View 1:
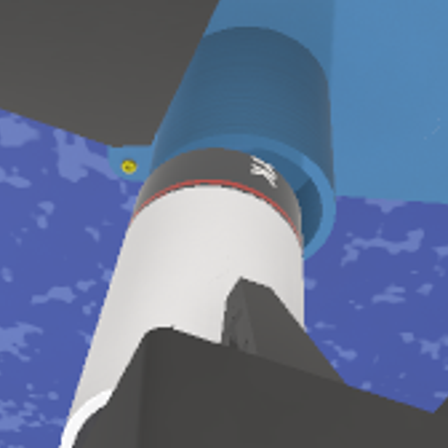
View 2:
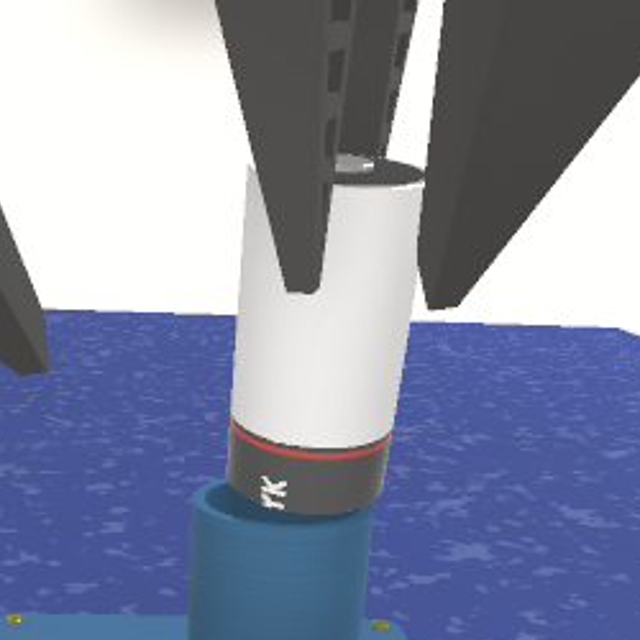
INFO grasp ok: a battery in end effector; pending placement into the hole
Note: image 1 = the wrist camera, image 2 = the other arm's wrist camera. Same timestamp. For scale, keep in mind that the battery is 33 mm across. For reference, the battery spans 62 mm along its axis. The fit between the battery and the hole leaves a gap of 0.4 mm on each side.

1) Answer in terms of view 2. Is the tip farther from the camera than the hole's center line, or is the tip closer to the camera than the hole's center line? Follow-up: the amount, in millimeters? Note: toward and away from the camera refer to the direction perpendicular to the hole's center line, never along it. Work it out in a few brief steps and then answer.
View 2: tip at [304, 478], hole at [282, 500]
View 1: tip at [217, 222], hole at [239, 211]
Let g be the gap along the axis, d the offset away from view 2's camera, and s the offset to the right in view 2
s ≈ 4.3 mm
In view 2 it looks 4.7 mm out along the axis: 0.96 g + 0.29 d = 4.7
In view 1 it looks 2.3 mm out along the axis: 0.67 g + 0.73 d - 0.1 s = 2.3
Solving: g = 5.2 mm, d = -1.0 mm
Answer: Closer, 1.0 mm

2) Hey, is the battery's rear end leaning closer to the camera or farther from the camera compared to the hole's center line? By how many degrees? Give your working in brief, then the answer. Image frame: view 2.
If it were straight, the battery would be seen about 75° from end-on
It's seen about 64° from end-on
Its rear end leans 75 - 64 = 11° closer to the camera, so its tip points farther from the camera
Answer: Closer, 11°

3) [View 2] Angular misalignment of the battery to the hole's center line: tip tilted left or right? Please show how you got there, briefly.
Tip at [304, 478]
50 mm back along its center line: [332, 232]
If it were straight, that would be at [323, 225]
The difference has a component of 9.5 px right
At about 5.36 px/mm, that's 9.5 / 5.36 = 1.8 mm
Its rear end leans asin(1.8 / 50) = 2° that way, so its tip points left
Answer: Left

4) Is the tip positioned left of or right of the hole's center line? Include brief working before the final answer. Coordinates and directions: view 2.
Tip at [304, 478], hole at [282, 500]
Gap along the axis ≈ 5.3 mm
Pushed straight in, it lands at [302, 502]
Its miss has a component of 20.1 px right
Scale that way ≈ 4.68 px/mm
Offset = 20.1 / 4.68 = 4.3 mm
Answer: Right
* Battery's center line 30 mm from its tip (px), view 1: [203, 320]
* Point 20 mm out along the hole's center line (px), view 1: [233, 285]
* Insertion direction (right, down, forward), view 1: [0.08, -0.70, 0.71]
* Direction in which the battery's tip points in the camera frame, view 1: [0.09, -0.56, 0.82]
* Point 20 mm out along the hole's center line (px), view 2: [288, 406]
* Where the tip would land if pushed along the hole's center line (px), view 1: [219, 204]
